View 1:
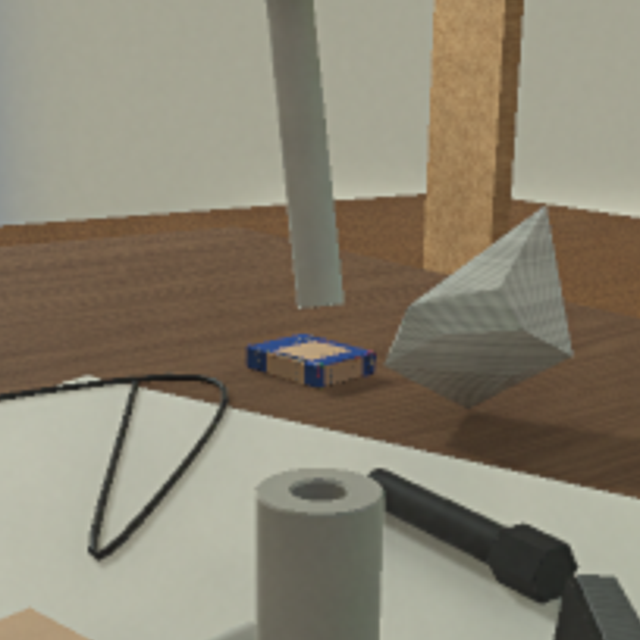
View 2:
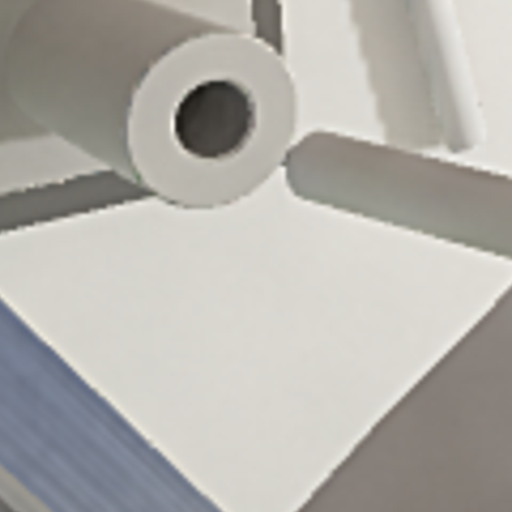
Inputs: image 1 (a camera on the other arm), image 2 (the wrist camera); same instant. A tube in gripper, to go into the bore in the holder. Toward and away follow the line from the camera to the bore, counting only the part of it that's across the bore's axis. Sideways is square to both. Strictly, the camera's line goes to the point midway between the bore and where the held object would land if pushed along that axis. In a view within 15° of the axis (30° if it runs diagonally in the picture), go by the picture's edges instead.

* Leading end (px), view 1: [320, 306]
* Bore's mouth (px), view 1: [319, 489]
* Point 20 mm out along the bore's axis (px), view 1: [321, 360]
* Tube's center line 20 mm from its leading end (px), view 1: [306, 164]
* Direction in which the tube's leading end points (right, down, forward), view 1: [0.10, 0.99, 0.08]
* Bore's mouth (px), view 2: [214, 119]
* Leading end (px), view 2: [315, 165]
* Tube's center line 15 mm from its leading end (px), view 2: [417, 192]
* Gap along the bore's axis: 28.0 mm
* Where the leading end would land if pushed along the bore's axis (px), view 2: [213, 116]
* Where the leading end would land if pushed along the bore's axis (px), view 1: [318, 490]

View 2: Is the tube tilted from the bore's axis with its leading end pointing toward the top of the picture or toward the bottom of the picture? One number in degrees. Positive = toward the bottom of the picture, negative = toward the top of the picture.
+6

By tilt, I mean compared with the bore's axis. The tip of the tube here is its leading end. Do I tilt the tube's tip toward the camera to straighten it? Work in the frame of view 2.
No.

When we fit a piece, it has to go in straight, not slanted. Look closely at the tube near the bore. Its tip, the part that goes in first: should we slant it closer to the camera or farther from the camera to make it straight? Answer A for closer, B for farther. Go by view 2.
B
